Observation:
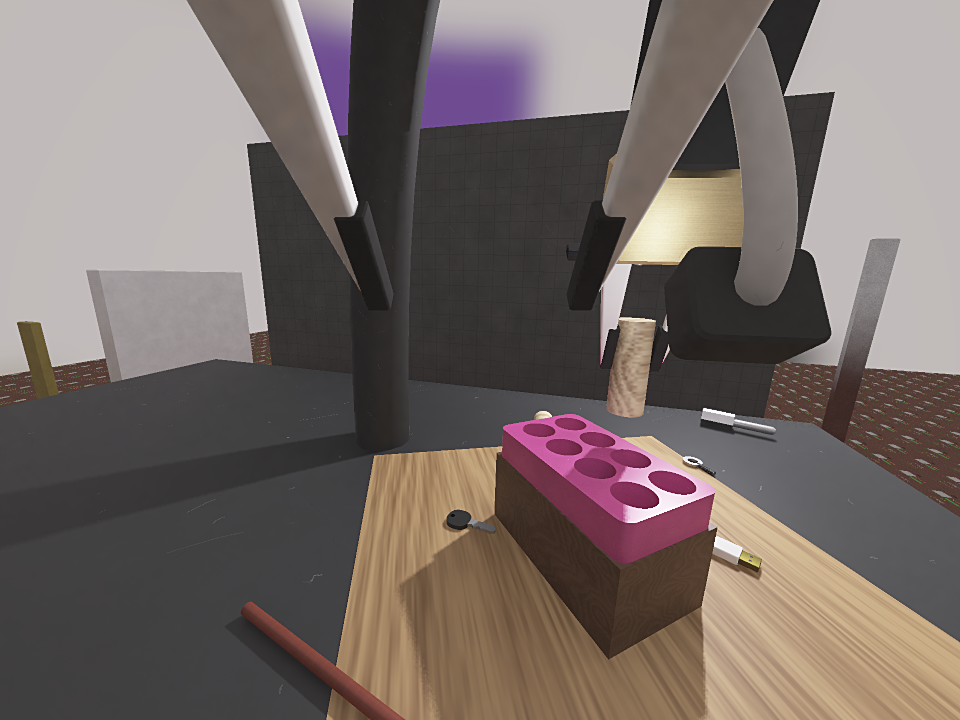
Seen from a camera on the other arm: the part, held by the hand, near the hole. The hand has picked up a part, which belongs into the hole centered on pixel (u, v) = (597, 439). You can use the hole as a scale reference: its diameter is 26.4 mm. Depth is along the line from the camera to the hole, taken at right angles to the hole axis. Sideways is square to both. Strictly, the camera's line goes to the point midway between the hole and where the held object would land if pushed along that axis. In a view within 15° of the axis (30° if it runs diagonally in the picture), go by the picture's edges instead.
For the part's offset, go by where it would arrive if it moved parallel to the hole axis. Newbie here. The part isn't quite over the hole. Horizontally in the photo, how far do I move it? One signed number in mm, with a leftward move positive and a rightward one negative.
+17 mm

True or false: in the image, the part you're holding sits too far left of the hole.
False
